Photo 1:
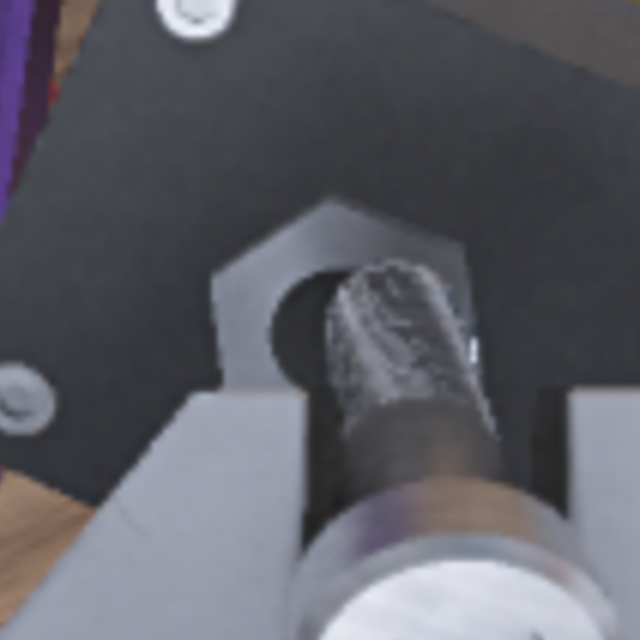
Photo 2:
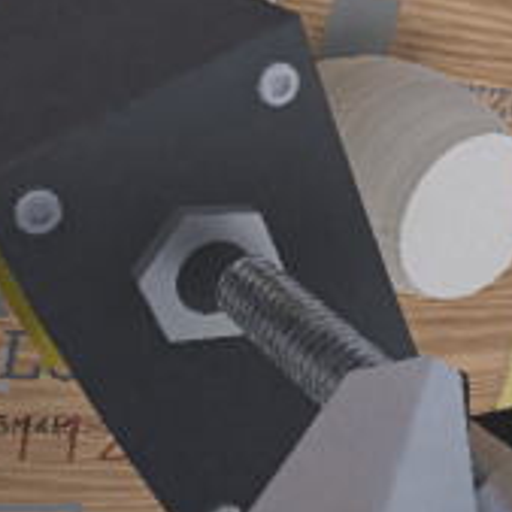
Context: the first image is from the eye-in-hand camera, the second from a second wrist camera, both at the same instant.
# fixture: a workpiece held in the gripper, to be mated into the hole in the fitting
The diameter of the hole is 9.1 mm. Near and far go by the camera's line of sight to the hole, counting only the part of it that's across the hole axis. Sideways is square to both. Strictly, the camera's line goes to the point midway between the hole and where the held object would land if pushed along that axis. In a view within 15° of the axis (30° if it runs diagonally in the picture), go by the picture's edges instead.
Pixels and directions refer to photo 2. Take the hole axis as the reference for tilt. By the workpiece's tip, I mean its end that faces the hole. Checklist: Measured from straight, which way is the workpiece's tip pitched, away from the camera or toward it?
The tip is pitched 4.1° toward the camera.
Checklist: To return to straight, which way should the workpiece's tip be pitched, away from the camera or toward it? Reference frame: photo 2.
The tip should be pitched 4.1° away from the camera.
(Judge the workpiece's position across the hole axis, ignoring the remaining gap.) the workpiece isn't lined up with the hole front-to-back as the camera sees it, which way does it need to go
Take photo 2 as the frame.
forward, toward the camera
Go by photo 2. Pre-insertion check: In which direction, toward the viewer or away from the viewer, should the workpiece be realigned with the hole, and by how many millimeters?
Toward the viewer, 2.7 mm
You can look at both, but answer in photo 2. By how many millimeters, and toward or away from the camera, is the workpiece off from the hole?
2.7 mm away from the camera.
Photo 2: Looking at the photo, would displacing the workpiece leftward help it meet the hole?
Yes
